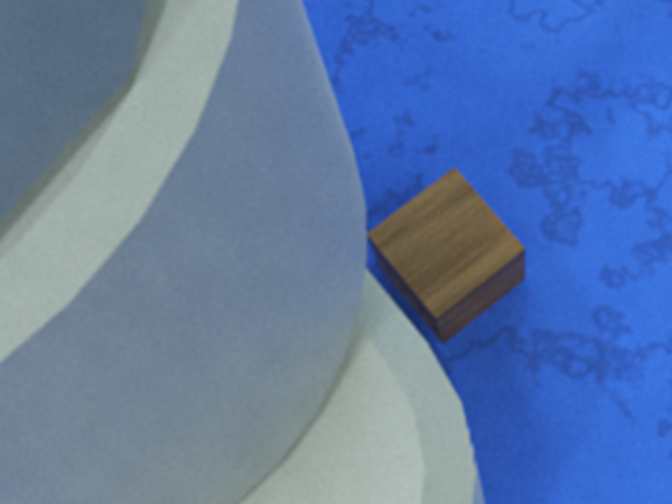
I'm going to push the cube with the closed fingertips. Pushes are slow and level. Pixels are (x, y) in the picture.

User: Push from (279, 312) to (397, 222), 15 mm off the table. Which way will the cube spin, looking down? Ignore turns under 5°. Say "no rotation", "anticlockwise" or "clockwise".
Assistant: clockwise
